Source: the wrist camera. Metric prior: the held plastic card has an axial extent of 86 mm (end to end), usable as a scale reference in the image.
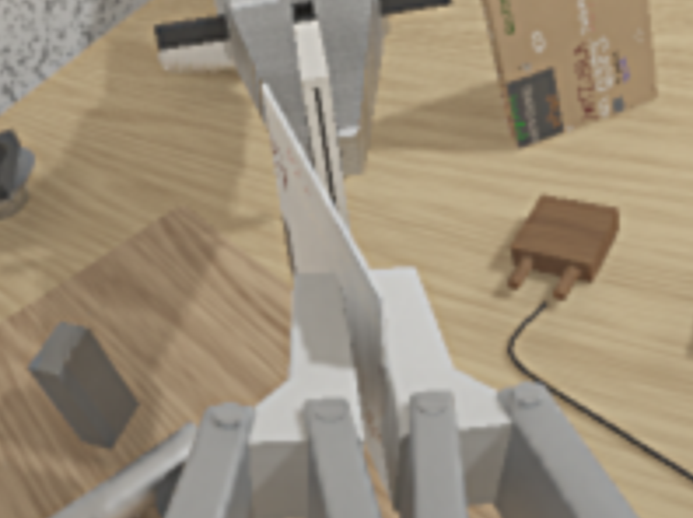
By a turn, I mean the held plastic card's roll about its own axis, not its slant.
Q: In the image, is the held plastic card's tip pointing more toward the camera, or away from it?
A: away
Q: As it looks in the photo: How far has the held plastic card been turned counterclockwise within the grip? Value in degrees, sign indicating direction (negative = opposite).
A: 6.3
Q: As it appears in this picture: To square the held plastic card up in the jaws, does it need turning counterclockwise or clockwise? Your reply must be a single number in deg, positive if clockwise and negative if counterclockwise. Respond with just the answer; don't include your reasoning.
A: 6.3
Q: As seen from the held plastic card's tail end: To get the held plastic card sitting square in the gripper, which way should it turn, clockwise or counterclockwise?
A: clockwise
